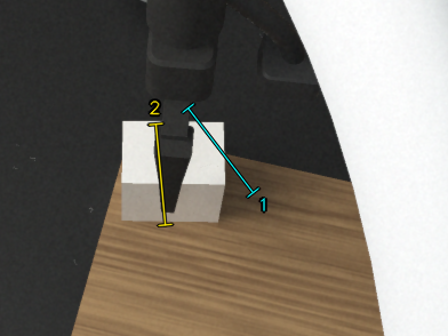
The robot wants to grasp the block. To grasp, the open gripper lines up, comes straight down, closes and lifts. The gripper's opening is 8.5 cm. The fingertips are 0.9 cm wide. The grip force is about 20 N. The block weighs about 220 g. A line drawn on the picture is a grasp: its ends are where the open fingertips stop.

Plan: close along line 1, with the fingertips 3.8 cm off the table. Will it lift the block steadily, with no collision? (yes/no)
no
